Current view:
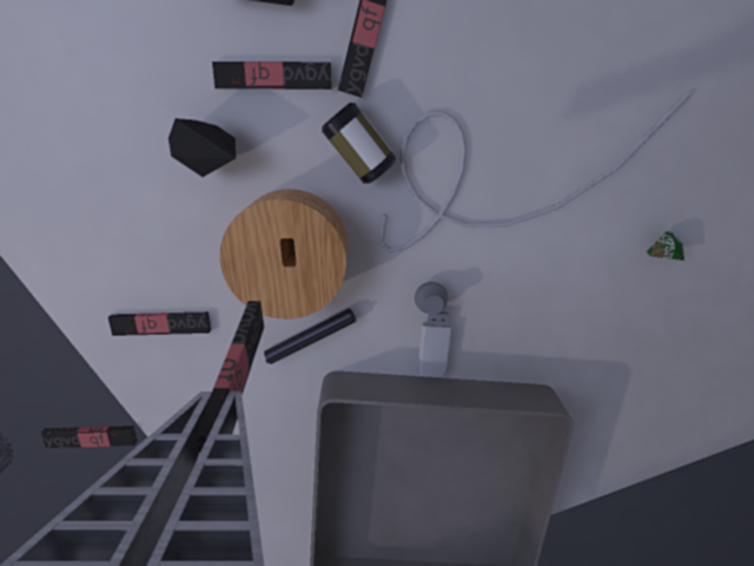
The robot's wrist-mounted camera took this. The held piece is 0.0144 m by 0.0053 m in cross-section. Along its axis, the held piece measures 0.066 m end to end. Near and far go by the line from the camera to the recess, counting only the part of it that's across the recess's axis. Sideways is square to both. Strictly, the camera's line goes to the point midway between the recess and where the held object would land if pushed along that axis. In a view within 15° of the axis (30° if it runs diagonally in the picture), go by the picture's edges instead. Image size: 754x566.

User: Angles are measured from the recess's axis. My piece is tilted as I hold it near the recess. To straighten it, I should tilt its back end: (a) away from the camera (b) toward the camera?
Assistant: b

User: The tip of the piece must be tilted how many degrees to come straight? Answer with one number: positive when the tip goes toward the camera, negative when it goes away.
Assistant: -13°

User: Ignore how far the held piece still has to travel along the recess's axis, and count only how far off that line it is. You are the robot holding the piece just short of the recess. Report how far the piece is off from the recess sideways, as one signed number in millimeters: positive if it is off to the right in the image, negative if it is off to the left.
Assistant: +1 mm

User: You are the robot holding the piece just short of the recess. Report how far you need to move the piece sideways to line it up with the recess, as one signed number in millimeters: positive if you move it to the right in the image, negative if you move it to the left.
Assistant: -1 mm

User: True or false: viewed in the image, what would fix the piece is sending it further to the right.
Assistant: False

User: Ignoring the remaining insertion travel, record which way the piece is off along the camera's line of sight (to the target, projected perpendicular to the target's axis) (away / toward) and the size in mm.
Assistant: Away, 2 mm
